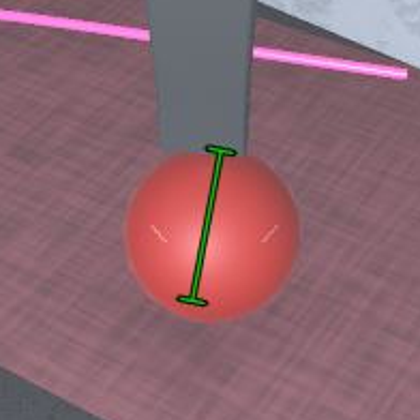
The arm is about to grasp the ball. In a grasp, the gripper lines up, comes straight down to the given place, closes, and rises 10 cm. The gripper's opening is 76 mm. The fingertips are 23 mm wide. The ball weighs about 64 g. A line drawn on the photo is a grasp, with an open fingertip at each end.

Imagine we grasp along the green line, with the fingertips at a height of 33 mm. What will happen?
It's held firmly, and lifts cleanly.
